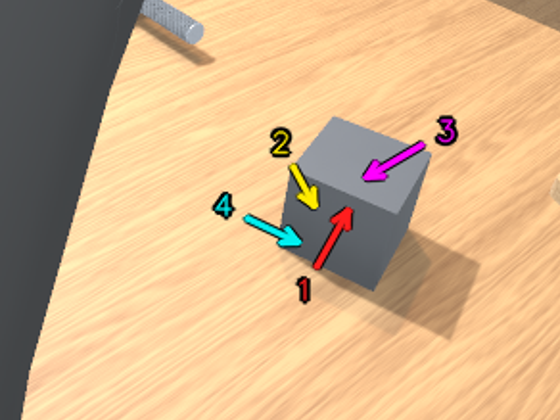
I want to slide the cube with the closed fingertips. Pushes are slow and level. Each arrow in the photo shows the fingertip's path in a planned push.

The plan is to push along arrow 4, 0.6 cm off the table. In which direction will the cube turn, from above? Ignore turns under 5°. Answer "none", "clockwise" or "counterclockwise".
counterclockwise

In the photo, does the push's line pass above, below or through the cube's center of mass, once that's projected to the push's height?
Below it

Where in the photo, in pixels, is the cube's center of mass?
(352, 200)
